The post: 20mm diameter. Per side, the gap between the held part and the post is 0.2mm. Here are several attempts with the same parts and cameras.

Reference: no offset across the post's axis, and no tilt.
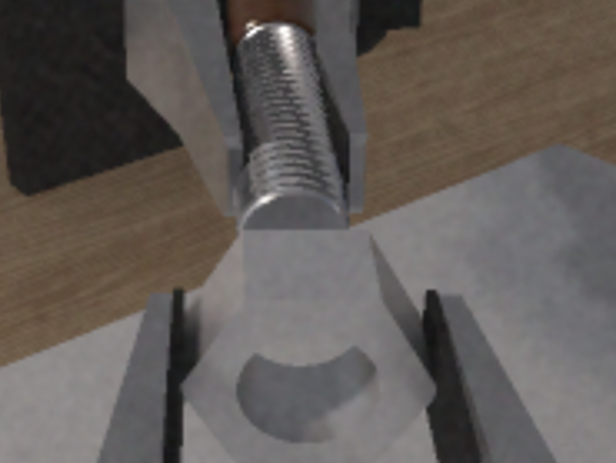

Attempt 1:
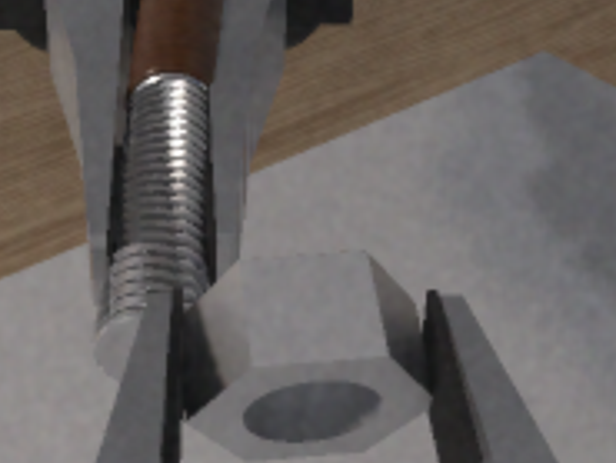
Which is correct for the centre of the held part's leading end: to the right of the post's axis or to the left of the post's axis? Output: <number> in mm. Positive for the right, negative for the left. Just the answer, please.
23.5

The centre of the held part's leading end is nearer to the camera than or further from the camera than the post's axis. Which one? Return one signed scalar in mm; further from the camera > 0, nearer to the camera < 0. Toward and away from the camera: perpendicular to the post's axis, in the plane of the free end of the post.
-20.4

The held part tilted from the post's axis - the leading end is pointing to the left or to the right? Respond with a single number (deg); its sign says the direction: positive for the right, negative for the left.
-8

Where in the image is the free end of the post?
(148, 355)

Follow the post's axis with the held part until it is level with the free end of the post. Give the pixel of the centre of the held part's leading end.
(295, 277)

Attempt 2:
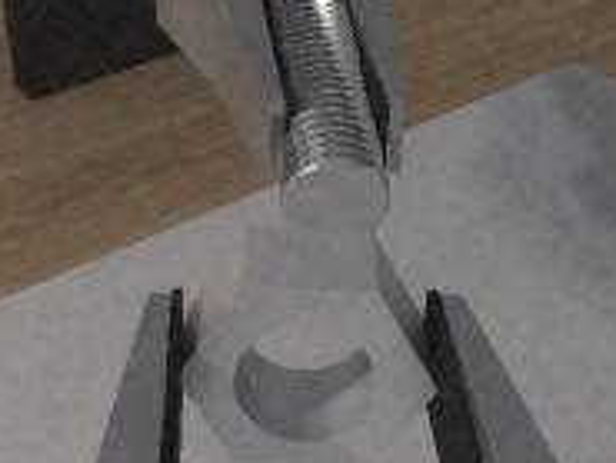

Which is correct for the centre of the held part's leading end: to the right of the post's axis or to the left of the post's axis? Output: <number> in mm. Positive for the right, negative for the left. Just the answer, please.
-7.2

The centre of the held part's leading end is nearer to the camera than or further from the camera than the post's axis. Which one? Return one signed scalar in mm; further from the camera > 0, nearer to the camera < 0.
-3.4

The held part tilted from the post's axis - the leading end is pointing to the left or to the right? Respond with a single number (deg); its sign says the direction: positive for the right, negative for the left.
2

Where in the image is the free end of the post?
(336, 205)

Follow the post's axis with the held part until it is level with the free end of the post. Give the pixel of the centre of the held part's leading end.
(294, 194)

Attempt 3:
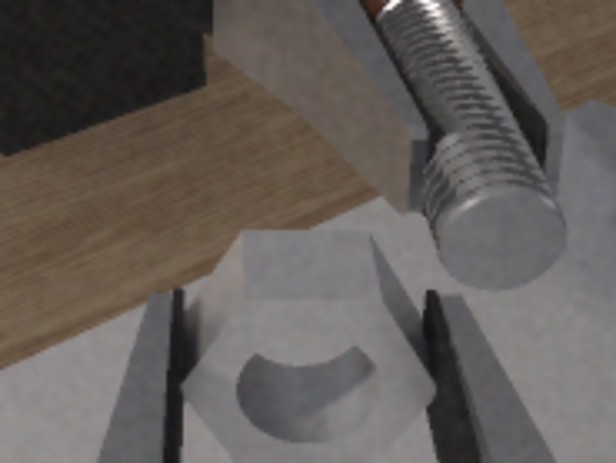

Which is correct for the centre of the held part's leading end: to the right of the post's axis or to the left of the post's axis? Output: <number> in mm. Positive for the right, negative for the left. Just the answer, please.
-32.2

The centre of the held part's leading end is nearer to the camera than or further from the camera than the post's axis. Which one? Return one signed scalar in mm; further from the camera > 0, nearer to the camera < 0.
3.3

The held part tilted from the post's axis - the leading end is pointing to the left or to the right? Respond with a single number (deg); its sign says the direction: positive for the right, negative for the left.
1

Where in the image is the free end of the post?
(503, 243)

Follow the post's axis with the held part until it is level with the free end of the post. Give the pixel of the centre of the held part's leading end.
(300, 310)

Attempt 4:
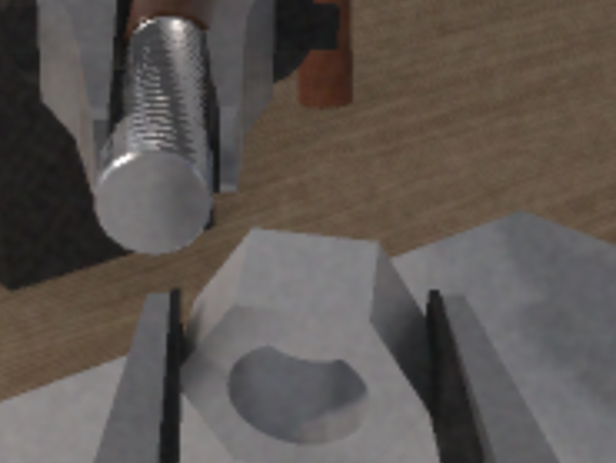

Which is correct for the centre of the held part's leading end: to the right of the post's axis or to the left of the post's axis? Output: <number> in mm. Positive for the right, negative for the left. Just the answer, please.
25.1

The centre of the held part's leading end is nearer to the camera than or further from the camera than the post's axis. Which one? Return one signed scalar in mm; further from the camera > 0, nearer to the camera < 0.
11.1

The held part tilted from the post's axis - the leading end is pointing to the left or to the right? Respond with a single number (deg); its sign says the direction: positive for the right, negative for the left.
11

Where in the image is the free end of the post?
(152, 205)

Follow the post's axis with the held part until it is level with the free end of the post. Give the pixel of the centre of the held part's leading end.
(305, 262)

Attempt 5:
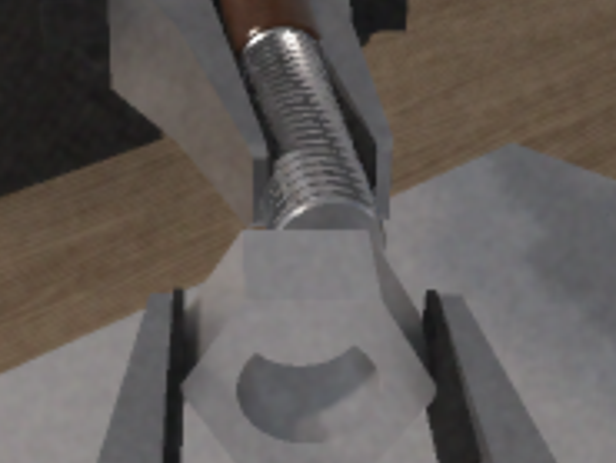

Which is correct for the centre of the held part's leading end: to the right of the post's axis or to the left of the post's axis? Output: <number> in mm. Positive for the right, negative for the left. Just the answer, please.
-6.8

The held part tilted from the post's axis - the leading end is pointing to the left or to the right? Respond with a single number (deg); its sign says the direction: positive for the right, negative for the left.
4

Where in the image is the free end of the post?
(329, 249)

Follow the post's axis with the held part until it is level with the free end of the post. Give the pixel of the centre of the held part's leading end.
(289, 257)
